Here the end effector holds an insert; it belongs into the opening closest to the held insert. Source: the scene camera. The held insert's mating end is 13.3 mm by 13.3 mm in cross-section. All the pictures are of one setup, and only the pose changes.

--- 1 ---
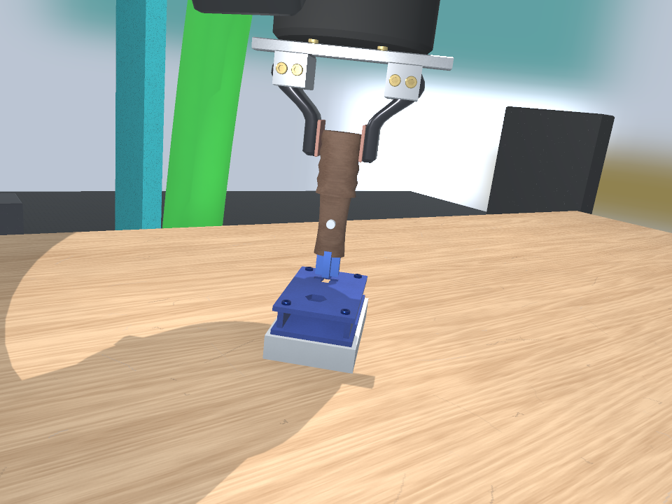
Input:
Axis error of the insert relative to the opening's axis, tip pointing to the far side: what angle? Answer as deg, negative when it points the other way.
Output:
0

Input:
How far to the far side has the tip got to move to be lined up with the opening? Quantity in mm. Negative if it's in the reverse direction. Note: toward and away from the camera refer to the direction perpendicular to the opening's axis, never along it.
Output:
0

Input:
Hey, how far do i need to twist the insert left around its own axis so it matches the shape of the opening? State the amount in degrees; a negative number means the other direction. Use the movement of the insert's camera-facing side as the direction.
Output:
0

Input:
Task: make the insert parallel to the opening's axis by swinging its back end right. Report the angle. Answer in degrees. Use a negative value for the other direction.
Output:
0

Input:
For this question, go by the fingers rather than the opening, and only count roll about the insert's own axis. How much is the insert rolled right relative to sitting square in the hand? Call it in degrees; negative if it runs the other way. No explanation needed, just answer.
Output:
0
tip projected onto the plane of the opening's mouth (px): (326, 278)
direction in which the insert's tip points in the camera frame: [-0.11, 0.96, 0.26]
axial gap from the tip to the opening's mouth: 2 mm

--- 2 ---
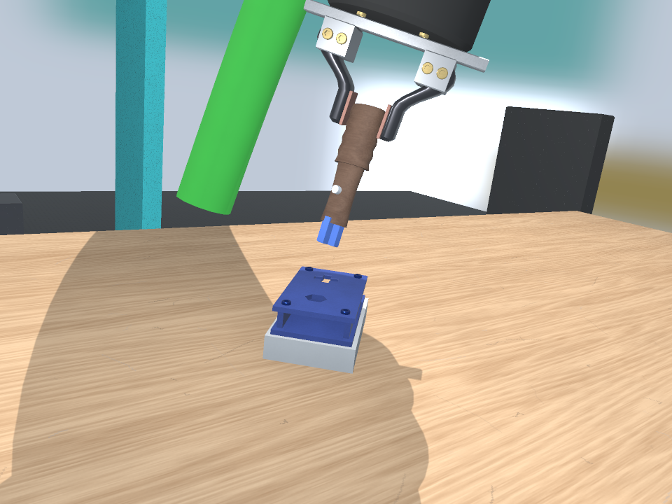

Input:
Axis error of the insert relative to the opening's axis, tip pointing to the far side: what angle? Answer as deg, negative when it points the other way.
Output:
-11

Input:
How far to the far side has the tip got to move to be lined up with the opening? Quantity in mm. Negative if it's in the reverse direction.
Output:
-4

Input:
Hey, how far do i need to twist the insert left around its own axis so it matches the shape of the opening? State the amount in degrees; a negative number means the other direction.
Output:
-33

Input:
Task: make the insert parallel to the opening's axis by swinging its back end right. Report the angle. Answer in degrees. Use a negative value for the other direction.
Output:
-11

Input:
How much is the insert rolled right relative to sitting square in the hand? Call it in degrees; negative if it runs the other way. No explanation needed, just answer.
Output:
-29
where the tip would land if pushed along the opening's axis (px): (323, 275)
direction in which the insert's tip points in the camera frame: [-0.30, 0.95, 0.06]
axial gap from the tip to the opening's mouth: 19 mm
